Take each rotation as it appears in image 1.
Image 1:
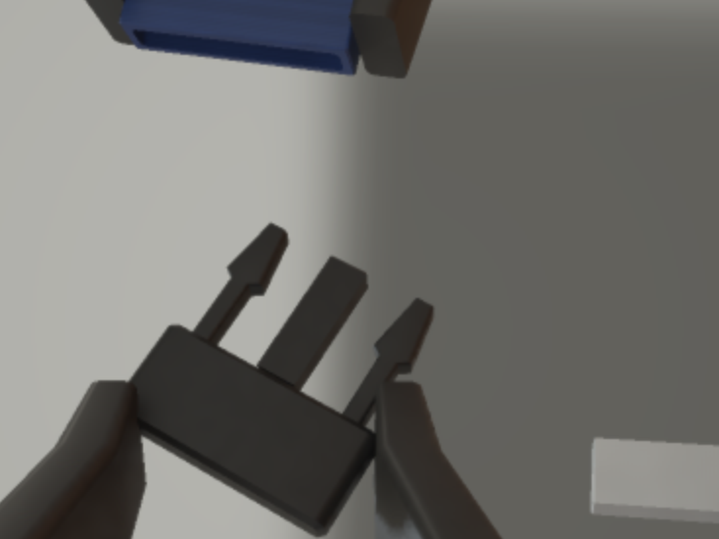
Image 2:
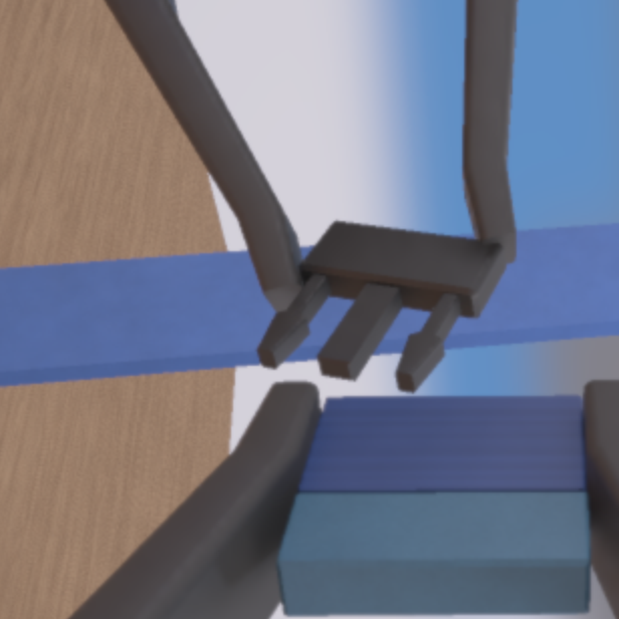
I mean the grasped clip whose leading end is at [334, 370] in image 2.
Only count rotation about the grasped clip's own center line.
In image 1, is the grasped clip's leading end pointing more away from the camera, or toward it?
Away
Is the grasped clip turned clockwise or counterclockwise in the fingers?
Counterclockwise
